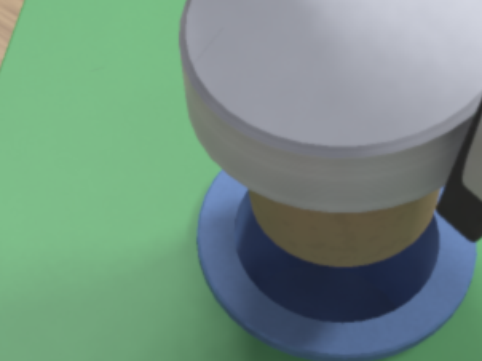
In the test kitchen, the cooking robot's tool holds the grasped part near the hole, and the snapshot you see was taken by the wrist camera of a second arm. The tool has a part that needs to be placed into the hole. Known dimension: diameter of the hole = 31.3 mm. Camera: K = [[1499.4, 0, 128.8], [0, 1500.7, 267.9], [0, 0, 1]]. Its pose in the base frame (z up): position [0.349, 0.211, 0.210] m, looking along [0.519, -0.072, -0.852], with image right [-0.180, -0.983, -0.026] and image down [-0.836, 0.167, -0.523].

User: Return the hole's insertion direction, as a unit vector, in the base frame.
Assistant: [0.00, 0.00, -1.00]
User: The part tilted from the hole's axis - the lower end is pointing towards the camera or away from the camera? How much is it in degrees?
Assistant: towards, 1°
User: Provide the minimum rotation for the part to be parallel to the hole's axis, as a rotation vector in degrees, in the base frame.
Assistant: [4, -3, 0]
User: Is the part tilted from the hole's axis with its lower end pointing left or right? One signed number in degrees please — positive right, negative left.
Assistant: 5
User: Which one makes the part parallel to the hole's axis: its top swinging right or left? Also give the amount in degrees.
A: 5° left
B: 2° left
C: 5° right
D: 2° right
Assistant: C
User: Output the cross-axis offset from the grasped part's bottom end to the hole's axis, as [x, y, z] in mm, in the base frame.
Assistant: [-0.4, 0.1, 0.0]
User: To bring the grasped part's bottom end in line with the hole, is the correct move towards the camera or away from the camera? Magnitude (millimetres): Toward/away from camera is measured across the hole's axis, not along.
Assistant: 0 mm
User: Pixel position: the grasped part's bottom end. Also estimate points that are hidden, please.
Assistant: (343, 189)
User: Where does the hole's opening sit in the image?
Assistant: (336, 233)
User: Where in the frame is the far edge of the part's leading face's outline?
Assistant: (355, 117)
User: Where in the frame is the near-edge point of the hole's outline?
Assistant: (321, 321)
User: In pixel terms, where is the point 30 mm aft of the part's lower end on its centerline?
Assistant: (344, 50)
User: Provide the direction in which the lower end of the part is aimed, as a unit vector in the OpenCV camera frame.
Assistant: [0.11, 0.56, 0.82]
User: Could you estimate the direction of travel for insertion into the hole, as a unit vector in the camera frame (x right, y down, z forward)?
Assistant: [0.03, 0.52, 0.85]
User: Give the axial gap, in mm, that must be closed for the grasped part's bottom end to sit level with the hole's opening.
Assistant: 11 mm
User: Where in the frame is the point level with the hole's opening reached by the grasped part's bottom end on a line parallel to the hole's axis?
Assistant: (336, 231)
